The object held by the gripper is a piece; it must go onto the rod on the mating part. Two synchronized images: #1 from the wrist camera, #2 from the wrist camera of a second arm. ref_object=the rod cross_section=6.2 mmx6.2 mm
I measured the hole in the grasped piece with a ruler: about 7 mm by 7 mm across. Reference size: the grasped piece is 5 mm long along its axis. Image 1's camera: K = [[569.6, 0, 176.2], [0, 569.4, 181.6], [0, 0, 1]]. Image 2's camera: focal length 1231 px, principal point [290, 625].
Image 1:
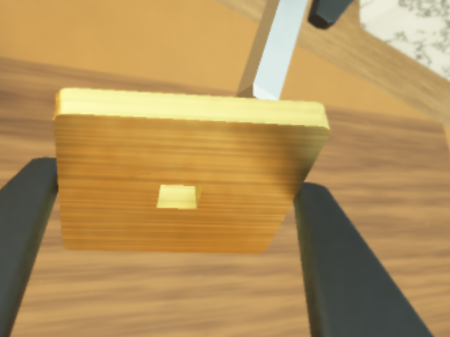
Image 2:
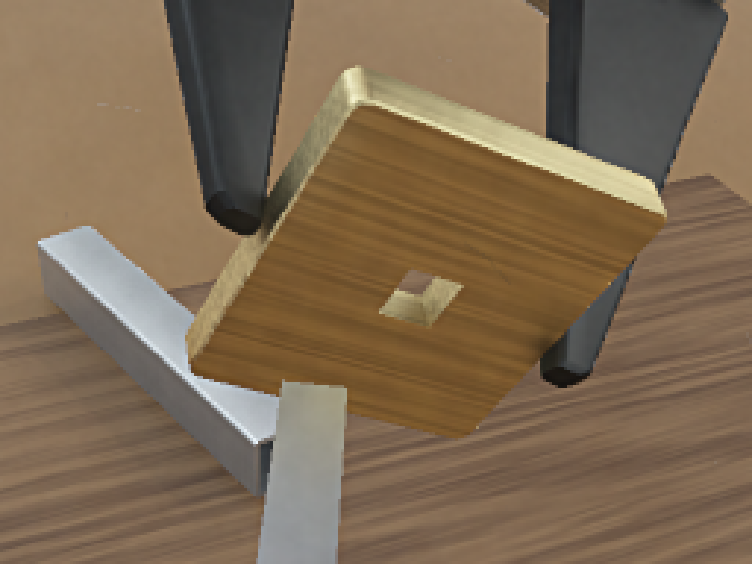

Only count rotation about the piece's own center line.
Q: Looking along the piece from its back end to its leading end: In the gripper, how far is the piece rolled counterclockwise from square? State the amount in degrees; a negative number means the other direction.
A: -4
